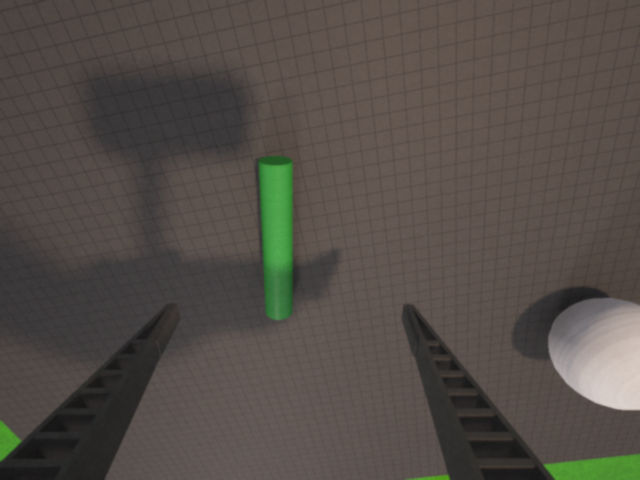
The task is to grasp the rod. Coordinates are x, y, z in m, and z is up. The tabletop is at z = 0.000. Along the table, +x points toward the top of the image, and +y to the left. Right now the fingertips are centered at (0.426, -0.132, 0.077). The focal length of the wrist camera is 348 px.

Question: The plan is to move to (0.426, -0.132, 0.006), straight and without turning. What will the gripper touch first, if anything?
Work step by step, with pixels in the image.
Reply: Path of the gripper's tip: (291, 311) to (298, 233)
Height above the table: 0.077 m to 0.006 m
Nothing is in the way.
Answer: Nothing

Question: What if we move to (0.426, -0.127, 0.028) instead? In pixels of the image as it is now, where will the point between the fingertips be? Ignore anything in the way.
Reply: (287, 251)

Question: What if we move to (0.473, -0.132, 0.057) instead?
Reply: (289, 189)

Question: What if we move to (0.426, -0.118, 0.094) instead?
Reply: (250, 340)

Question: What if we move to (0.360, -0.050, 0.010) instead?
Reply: (180, 322)
